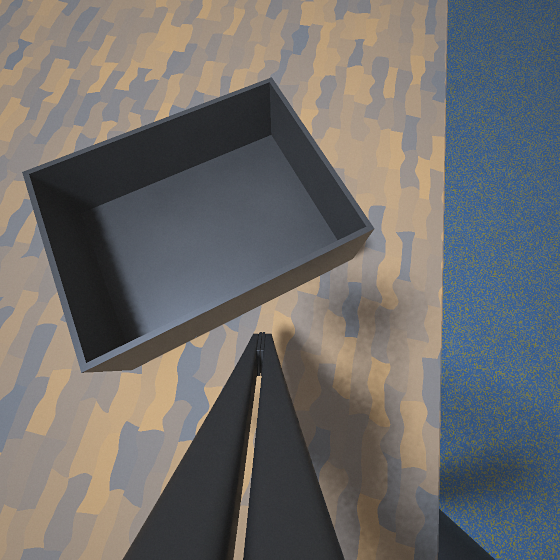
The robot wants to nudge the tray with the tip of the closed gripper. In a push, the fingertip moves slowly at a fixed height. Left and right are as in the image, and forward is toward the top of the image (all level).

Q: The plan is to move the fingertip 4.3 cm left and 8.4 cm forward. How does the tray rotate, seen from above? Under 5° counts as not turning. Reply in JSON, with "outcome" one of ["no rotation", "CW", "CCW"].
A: {"outcome": "no rotation"}

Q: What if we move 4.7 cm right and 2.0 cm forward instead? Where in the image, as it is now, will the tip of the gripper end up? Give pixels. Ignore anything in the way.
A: (336, 311)

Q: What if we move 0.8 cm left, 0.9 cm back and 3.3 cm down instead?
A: (253, 360)

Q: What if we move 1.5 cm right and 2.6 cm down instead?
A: (286, 346)

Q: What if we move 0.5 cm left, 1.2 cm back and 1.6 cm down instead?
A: (255, 364)

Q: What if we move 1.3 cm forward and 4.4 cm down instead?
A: (266, 330)

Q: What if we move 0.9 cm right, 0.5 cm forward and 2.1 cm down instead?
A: (277, 338)

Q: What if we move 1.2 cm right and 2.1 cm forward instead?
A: (281, 310)

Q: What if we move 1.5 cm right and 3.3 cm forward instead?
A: (286, 291)
